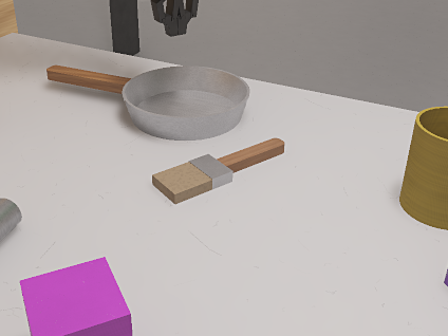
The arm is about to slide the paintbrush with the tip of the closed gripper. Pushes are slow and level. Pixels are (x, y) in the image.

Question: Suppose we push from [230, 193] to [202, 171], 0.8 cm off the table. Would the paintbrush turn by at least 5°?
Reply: Yes.

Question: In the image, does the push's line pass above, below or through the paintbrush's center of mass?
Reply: Below it

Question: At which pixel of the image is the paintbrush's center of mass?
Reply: [216, 169]

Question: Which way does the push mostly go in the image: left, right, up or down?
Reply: left
